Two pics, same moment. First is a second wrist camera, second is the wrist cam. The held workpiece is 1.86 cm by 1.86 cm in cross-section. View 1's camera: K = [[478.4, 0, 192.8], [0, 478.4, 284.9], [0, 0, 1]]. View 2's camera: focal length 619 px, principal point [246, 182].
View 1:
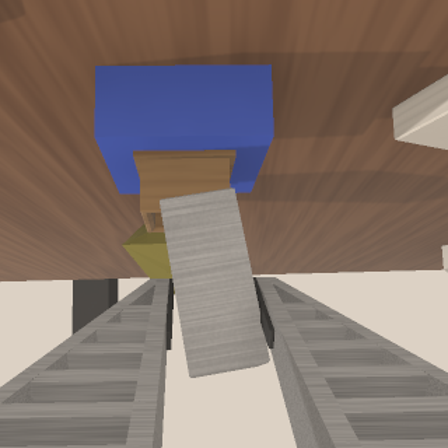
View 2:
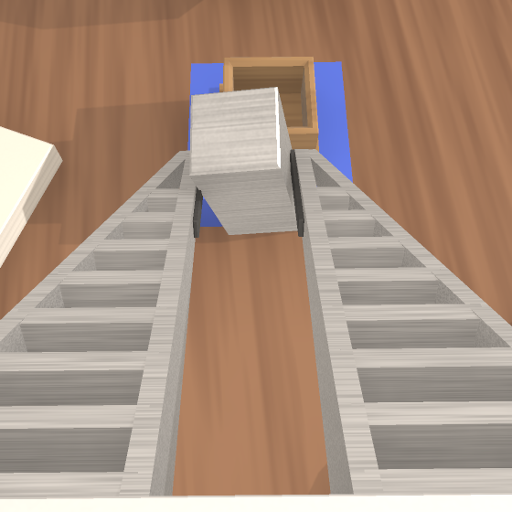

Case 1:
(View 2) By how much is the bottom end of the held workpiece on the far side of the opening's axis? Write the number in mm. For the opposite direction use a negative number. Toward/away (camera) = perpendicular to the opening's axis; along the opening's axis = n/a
-39.0
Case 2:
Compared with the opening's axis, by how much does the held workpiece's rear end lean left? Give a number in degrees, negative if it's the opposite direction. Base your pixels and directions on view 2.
9
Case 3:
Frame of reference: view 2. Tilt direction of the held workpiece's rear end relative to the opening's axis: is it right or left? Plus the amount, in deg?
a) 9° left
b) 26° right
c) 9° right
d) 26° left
a
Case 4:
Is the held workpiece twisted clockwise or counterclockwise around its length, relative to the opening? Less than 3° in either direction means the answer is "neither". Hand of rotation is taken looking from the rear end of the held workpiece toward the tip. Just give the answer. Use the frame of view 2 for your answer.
neither
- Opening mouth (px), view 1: [185, 222]
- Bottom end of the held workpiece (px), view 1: [196, 206]
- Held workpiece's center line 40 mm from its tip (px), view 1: [224, 358]
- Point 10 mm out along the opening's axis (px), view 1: [186, 251]
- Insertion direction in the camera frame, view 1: [-0.01, -0.99, 0.13]
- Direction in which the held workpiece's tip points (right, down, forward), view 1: [-0.17, -0.96, 0.21]
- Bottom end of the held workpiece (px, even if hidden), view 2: [262, 200]
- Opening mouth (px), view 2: [269, 93]
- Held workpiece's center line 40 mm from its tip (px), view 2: [236, 136]
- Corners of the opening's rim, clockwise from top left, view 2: [232, 64], [304, 63], [308, 124], [232, 125]
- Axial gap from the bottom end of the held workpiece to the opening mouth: 6.1 mm
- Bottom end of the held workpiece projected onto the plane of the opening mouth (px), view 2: [262, 209]
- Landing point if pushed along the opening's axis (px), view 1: [195, 184]
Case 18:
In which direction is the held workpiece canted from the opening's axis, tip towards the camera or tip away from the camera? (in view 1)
Away
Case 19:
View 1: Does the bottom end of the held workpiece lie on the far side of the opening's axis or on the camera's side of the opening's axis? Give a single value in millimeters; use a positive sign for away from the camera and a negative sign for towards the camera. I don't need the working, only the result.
-38.8
